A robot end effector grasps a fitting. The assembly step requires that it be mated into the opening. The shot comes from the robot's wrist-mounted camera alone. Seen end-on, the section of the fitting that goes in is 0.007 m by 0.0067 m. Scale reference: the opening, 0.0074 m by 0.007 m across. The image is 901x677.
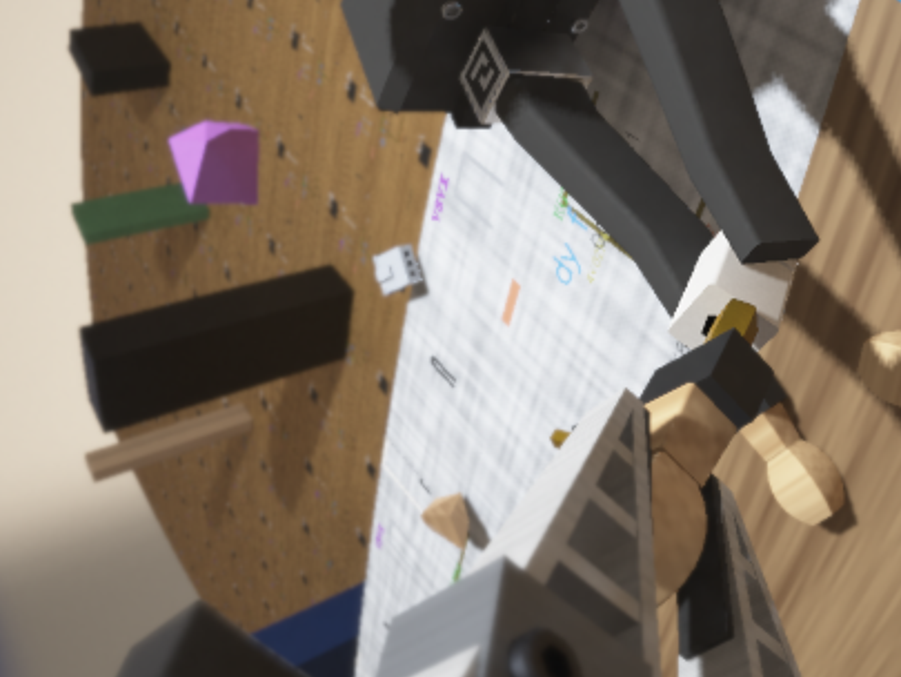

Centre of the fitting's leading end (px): [741, 313]
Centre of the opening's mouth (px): [722, 331]
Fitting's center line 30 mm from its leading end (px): [677, 442]
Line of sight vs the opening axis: 42°
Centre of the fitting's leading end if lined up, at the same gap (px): [721, 333]
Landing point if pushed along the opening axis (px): [742, 310]
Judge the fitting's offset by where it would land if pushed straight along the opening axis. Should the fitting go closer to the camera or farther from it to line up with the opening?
Farther
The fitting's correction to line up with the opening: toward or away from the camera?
Away
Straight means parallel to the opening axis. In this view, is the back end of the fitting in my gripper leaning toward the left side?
Yes
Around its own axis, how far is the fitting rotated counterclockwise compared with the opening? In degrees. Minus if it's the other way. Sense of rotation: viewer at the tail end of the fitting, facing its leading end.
-13
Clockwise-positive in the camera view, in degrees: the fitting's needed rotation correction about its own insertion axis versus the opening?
-13°
